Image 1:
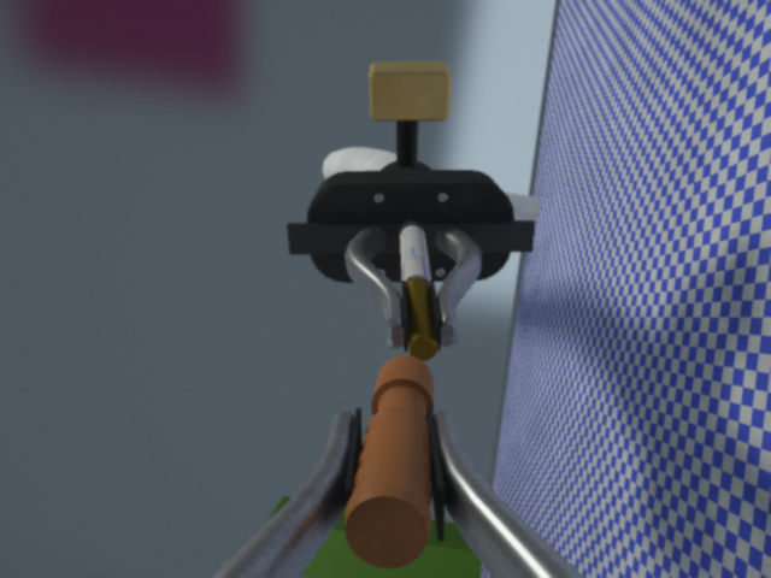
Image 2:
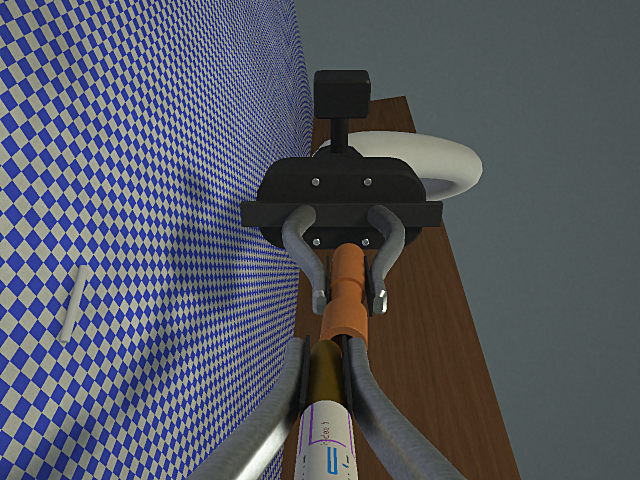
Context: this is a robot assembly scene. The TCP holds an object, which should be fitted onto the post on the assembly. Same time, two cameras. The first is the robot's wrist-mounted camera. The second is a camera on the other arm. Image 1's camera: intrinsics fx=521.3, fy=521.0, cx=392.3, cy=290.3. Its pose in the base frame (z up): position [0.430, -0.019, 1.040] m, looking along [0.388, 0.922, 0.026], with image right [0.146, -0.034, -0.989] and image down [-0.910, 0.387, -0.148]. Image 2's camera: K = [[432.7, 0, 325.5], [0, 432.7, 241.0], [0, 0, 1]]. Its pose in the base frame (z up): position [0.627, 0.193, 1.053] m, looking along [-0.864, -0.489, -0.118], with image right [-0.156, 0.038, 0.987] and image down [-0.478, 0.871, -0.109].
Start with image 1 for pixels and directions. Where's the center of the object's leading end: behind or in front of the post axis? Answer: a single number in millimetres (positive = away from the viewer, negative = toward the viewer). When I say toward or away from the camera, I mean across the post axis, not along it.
2
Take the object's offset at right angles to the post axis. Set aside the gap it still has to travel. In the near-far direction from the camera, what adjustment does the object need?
Move it nearer the camera.
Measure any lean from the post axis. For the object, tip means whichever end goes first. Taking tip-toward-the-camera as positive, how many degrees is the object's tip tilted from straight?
-17.4 degrees
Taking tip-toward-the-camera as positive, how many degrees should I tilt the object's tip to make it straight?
17.4 degrees
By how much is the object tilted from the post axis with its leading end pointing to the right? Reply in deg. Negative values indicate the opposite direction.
3.3
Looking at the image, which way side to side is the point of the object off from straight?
Right
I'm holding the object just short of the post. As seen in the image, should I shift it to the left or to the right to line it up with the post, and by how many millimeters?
To the right, 7 mm
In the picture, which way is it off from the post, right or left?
left
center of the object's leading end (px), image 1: (405, 381)
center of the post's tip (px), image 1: (423, 350)
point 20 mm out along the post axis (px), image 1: (426, 389)
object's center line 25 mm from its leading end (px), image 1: (401, 416)
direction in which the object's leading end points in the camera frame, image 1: [0.07, -0.22, 0.97]
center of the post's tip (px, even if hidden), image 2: (326, 353)
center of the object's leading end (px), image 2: (343, 345)
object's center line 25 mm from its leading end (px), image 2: (345, 307)
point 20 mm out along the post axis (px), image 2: (326, 333)
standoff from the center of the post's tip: 13 mm
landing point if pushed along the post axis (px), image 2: (344, 360)
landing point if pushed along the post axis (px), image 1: (404, 356)
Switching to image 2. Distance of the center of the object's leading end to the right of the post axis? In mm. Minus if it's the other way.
6
